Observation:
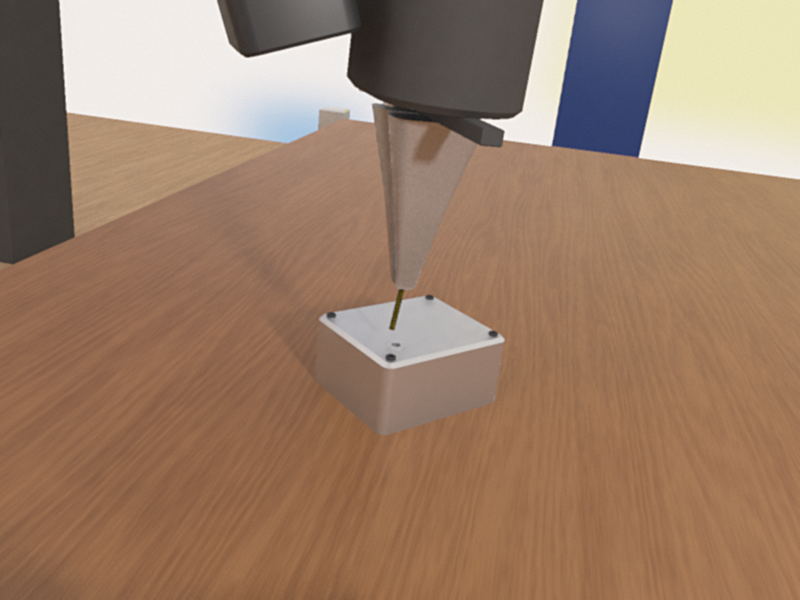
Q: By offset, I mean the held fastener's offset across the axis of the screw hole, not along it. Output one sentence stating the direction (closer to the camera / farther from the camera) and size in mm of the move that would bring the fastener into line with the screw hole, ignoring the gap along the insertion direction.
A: Move it 1.9 mm closer to the camera.

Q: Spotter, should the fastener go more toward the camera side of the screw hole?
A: Yes

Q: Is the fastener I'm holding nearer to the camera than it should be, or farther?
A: It's farther than it should be.

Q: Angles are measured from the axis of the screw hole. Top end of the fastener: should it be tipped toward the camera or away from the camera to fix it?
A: toward

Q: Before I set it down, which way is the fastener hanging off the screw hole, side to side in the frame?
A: Left

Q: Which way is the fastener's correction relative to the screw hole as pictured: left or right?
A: Right

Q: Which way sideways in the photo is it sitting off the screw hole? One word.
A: left

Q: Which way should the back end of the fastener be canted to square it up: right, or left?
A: It should be canted left.
